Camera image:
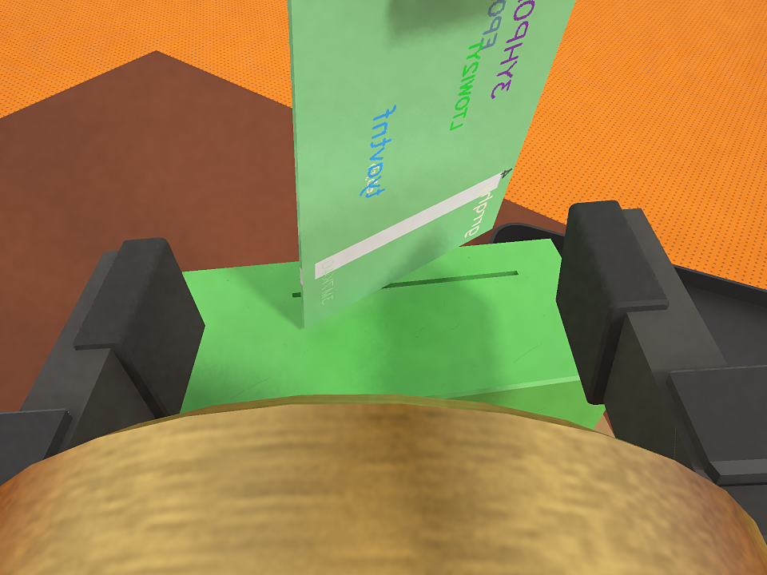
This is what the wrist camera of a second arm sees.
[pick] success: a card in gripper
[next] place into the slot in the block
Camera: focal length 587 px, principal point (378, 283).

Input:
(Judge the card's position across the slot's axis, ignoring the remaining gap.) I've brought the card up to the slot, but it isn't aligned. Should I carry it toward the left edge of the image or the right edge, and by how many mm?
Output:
The right edge, 1.3 mm

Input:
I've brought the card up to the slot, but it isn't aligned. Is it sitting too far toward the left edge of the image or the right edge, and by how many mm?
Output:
The left edge, 1.3 mm

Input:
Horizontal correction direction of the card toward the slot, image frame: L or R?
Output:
R

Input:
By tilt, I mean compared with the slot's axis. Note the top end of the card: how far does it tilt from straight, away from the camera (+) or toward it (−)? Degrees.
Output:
-8°

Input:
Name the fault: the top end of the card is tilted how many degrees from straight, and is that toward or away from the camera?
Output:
8 degrees toward the camera

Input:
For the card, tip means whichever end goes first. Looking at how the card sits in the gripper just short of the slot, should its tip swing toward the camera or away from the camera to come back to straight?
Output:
Its tip should swing 8° toward the camera.

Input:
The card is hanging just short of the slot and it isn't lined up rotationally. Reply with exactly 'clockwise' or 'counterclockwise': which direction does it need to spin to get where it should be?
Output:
clockwise

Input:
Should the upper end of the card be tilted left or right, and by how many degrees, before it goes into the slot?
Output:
Left, 2 degrees
